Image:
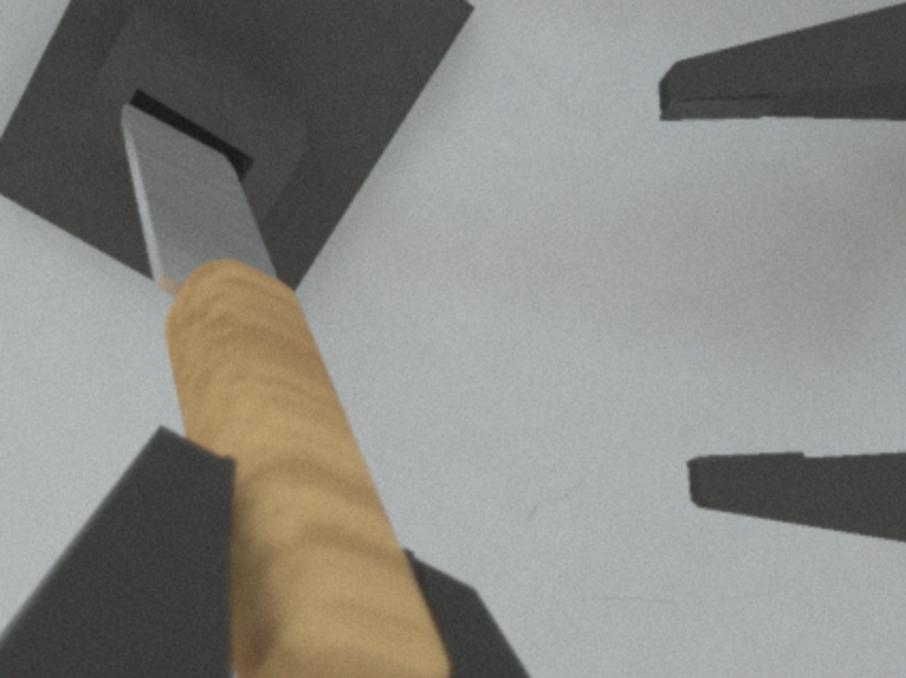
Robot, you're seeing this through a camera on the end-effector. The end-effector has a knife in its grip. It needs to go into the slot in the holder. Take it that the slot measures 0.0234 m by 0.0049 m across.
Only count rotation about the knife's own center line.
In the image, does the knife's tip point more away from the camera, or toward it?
Away
